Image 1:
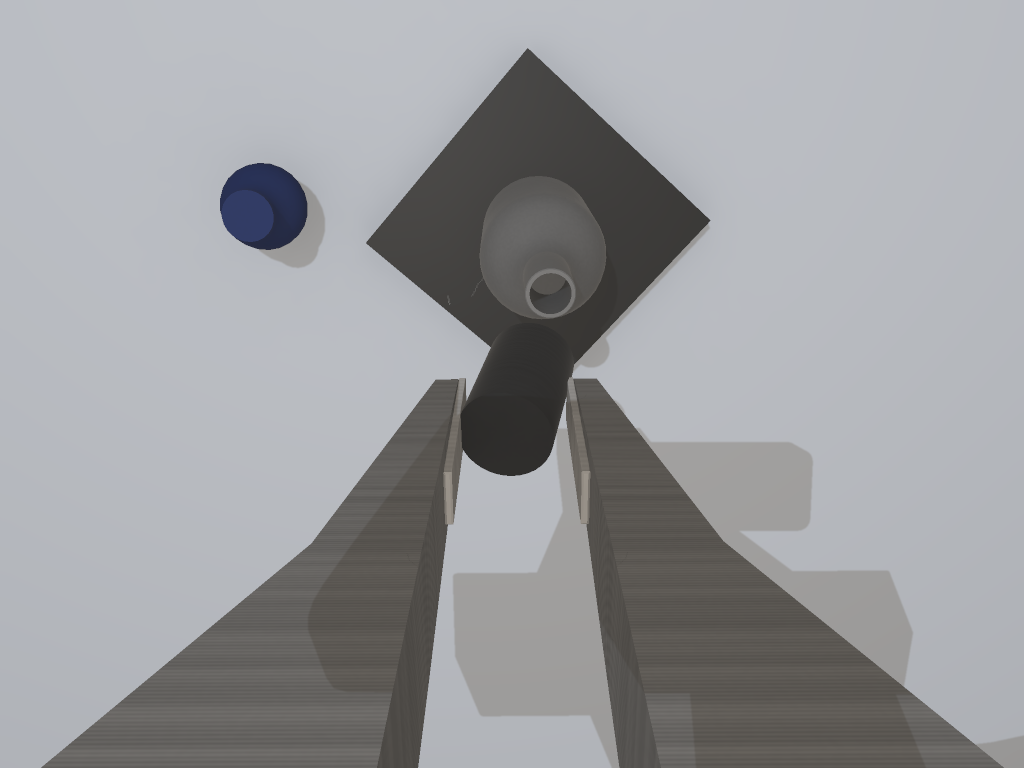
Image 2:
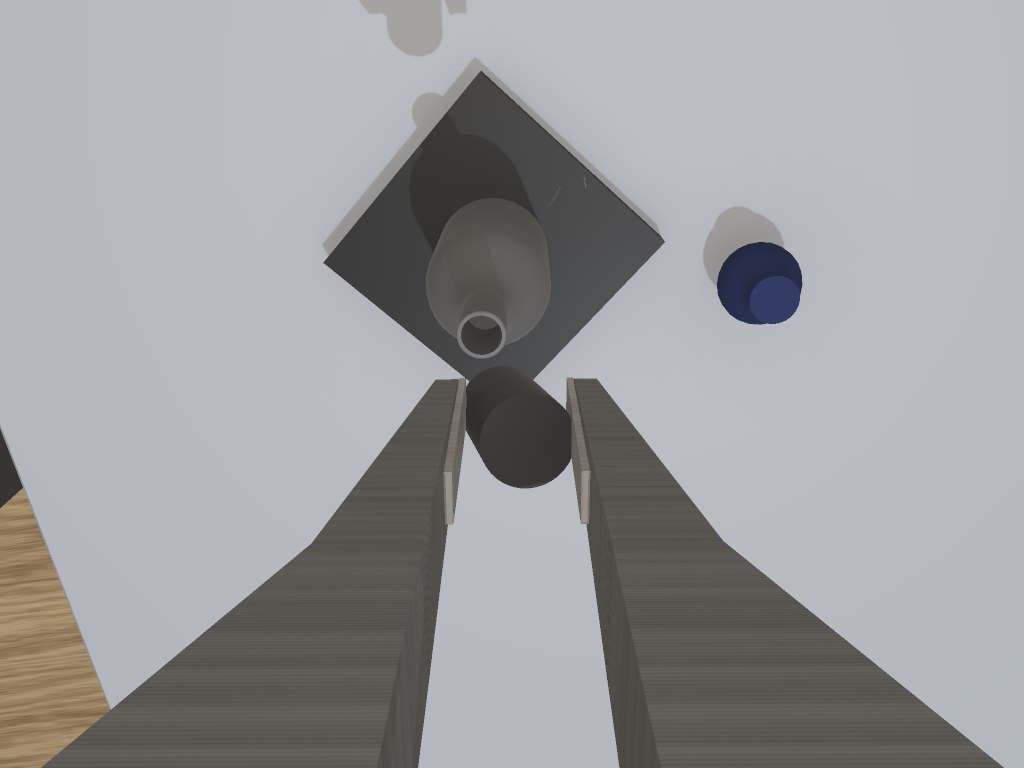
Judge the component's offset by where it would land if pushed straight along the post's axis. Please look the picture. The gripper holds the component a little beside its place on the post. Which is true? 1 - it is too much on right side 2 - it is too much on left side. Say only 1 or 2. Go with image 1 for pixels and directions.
2
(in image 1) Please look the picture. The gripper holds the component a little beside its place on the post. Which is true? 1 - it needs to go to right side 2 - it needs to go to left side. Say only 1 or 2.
1
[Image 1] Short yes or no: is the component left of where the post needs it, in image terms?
Yes
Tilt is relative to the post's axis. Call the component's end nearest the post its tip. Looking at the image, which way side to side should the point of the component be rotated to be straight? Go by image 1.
Left
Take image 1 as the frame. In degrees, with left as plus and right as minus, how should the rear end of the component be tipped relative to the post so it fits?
-11.2°
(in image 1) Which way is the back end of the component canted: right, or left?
It's canted left.
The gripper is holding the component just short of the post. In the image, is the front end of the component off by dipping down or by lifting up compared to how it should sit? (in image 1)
up
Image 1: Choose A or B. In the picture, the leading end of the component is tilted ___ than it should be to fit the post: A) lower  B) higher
B
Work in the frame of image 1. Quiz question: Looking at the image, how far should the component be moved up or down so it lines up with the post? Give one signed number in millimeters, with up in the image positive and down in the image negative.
+1.3 mm
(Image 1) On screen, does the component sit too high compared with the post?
No
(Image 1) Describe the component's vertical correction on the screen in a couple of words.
Move it up
